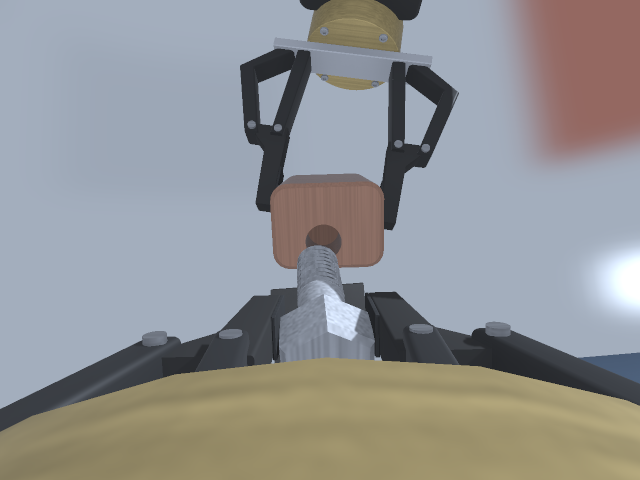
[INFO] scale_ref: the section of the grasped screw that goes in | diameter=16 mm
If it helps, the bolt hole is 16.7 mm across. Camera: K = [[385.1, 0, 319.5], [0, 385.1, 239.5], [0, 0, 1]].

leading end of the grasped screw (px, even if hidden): [317, 262]
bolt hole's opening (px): [323, 242]
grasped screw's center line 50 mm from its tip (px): [327, 356]
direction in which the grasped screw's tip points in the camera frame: [-0.06, -0.46, 0.89]
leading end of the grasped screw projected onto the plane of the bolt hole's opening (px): [317, 244]
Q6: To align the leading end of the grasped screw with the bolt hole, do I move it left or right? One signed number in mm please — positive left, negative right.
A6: -3
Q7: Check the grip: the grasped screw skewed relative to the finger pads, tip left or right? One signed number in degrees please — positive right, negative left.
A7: -3
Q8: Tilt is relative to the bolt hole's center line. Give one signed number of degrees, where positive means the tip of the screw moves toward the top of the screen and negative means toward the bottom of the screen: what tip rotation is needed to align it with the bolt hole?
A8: -15
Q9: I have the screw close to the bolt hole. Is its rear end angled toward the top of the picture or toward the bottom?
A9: Bottom
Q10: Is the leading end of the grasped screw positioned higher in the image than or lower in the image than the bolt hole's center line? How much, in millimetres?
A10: lower, 1 mm
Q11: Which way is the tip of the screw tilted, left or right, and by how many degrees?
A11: Left, 4 degrees
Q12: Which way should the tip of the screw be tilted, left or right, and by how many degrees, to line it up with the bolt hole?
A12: Right, 4 degrees
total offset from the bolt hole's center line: 3 mm
